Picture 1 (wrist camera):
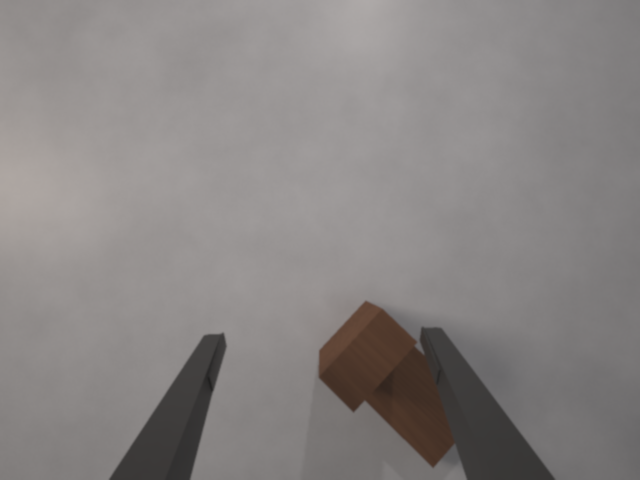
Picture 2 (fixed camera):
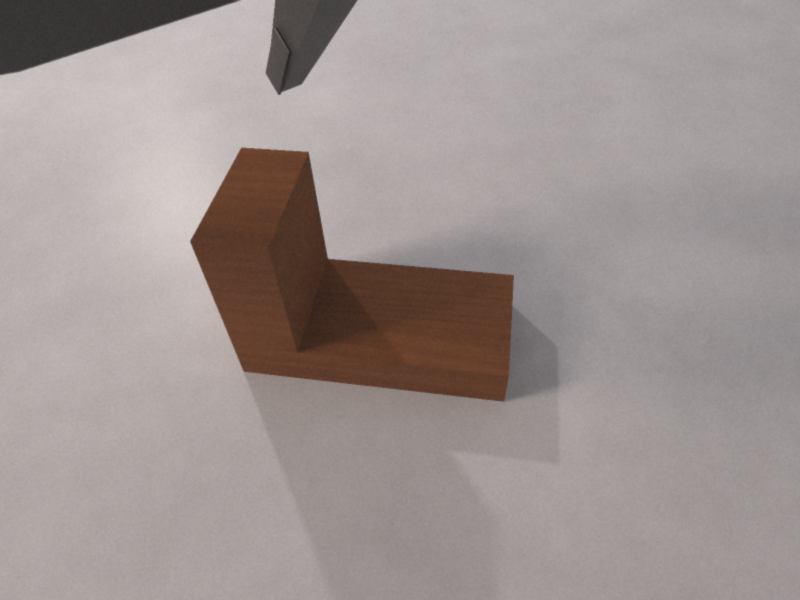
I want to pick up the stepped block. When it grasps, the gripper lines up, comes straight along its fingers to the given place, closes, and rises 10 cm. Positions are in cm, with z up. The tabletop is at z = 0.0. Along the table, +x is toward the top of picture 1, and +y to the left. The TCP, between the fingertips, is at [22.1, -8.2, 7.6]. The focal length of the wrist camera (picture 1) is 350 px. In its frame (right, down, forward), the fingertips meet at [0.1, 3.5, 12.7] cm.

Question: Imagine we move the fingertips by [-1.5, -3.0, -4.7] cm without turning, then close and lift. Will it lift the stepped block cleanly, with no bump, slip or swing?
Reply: Yes

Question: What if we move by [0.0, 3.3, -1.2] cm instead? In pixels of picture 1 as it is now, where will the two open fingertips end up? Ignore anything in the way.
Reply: [150, 334] and [328, 328]

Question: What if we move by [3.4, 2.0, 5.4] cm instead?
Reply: [75, 223] and [394, 214]

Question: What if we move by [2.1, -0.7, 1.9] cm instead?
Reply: [234, 282] and [458, 275]

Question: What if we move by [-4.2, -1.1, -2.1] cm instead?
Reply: [263, 435] and [436, 430]

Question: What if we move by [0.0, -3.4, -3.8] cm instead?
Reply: [319, 325] and [469, 321]

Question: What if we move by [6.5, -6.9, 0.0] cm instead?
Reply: [409, 166] and [594, 160]

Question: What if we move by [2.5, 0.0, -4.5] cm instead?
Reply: [251, 271] and [393, 267]

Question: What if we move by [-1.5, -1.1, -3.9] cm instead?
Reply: [269, 357] and [420, 353]
